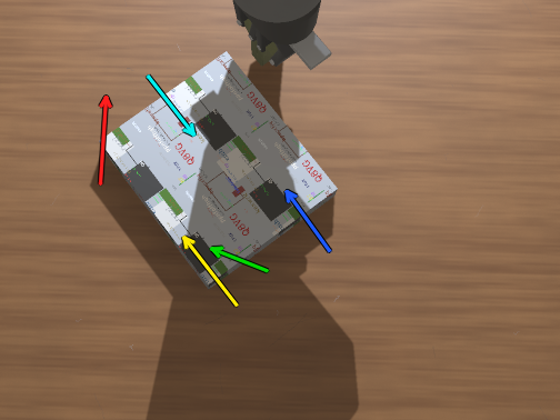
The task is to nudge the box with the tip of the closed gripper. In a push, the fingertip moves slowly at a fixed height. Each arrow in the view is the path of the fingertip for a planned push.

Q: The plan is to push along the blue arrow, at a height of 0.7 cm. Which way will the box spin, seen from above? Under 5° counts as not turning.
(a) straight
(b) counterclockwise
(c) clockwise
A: b
